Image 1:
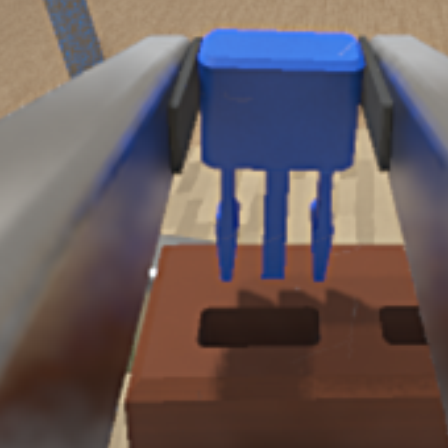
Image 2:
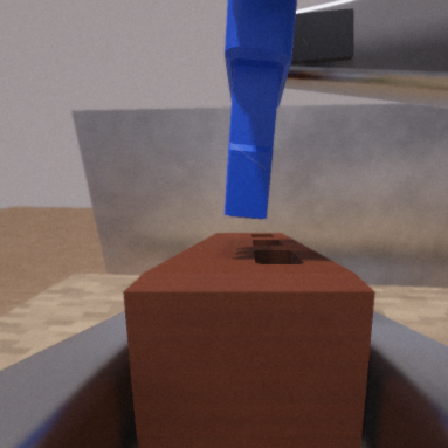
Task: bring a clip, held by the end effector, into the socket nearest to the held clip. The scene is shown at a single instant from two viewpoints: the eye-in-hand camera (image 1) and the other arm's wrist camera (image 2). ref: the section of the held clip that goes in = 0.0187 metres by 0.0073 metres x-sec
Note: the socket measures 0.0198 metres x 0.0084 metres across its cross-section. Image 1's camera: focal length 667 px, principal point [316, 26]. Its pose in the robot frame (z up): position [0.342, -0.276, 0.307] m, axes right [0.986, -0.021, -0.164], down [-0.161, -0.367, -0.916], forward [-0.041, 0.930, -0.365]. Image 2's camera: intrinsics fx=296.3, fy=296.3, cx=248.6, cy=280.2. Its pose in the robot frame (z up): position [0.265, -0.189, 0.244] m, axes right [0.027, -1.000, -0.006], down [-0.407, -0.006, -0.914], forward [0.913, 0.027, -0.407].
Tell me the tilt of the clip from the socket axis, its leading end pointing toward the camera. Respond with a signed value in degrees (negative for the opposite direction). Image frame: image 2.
1
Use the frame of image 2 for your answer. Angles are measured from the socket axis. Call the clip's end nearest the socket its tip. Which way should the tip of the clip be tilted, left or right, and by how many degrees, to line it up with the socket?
Right, 5 degrees
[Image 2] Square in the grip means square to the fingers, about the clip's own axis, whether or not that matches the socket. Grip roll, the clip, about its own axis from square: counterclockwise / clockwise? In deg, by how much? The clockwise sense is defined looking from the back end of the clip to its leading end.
0°
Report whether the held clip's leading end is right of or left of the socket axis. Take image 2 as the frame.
Left
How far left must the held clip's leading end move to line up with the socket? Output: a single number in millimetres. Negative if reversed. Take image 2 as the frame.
-5.9
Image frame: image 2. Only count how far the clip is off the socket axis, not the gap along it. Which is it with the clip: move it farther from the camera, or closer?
Move it closer to the camera, 1.8 mm.
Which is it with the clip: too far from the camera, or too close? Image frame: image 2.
Too far from the camera, 1.8 mm.
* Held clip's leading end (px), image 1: [273, 264]
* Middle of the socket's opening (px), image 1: [259, 326]
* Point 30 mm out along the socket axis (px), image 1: [260, 169]
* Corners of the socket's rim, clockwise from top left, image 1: [201, 307], [318, 306], [321, 346], [195, 347]
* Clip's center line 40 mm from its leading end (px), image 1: [282, 54]
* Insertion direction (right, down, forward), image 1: [-0.04, 0.93, 0.37]
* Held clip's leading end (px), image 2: [245, 217]
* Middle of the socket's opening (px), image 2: [275, 256]
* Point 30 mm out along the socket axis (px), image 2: [279, 85]
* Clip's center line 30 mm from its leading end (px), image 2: [259, 45]
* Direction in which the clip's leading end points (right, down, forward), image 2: [-0.08, 0.98, 0.20]
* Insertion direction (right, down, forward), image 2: [0.00, 0.98, 0.22]
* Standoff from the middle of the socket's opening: 7.4 mm
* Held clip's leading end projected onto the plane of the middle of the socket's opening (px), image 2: [246, 254]
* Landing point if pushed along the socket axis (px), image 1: [272, 299]
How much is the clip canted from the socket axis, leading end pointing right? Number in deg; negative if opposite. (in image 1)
-1
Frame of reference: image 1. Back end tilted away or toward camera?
toward
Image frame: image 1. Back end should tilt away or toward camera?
away
